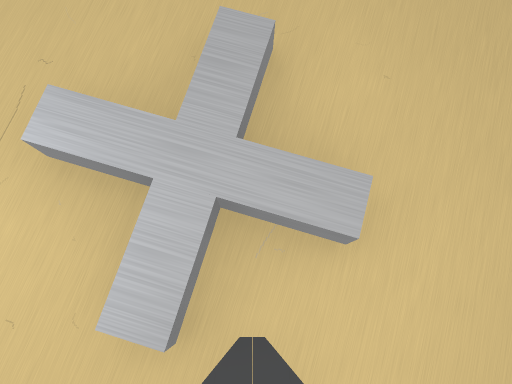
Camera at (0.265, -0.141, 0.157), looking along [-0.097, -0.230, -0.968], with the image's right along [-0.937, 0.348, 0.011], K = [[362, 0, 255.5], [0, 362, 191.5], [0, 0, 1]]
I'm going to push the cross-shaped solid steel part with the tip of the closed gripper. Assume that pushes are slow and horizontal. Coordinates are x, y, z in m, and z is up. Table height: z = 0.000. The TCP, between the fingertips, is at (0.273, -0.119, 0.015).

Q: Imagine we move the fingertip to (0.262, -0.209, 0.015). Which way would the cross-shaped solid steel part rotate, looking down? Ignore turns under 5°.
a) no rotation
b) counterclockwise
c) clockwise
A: b

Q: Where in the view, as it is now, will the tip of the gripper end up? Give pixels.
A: (202, 127)

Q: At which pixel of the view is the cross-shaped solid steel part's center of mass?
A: (199, 165)

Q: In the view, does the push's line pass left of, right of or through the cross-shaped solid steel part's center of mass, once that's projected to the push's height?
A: Right of it
